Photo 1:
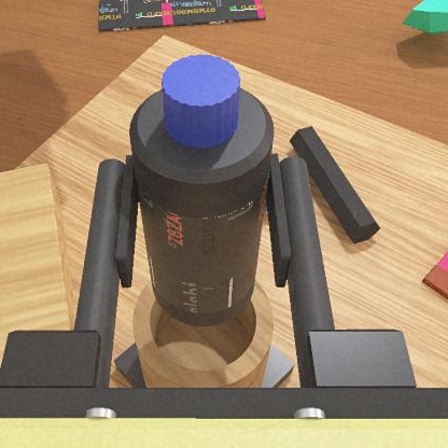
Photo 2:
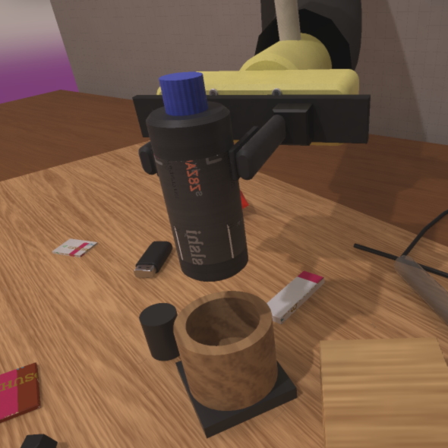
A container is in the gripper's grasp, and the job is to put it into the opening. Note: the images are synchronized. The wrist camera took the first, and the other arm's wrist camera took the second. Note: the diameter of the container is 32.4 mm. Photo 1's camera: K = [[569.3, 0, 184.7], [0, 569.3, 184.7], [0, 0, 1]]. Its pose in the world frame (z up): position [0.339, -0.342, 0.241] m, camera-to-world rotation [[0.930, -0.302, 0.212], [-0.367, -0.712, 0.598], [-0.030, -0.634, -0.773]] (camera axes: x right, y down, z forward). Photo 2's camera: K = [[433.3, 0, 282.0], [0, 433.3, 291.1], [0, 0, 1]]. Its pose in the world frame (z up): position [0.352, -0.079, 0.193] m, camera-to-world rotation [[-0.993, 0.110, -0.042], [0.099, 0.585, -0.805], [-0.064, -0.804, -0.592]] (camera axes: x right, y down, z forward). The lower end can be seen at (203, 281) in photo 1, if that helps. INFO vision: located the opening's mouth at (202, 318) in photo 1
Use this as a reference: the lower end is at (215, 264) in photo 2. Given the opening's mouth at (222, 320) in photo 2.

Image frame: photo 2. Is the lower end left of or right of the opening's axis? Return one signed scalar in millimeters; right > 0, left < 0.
1.4
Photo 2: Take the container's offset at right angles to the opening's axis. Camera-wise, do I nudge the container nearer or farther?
nearer
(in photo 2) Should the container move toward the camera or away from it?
toward
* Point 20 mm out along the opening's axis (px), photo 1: (202, 291)
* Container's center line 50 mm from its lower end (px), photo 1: (201, 181)
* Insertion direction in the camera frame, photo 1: [0.03, 0.63, 0.77]
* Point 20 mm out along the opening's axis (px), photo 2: (217, 289)
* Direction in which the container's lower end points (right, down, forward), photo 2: [0.06, 0.81, 0.59]
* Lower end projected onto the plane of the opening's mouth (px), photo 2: (224, 316)
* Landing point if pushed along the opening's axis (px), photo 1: (203, 326)
